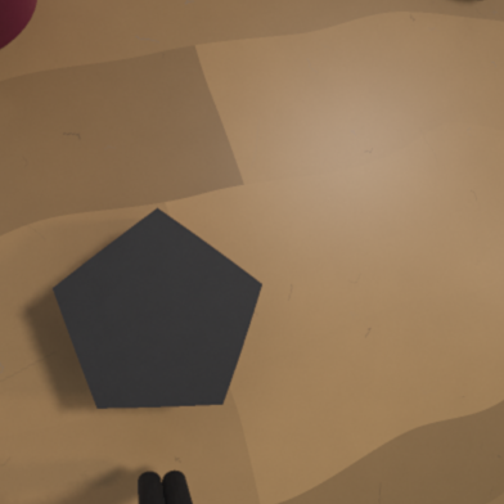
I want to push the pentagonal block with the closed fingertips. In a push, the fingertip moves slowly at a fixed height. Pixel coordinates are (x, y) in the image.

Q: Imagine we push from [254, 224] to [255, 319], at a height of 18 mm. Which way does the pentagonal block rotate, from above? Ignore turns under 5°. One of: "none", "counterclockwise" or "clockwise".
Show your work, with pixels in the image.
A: In the image, it goes mostly down.
The center of mass is at [156, 315].
The push's line passes right of the center of mass.
Pushing down, right of the center of mass, turns it clockwise.
Answer: clockwise
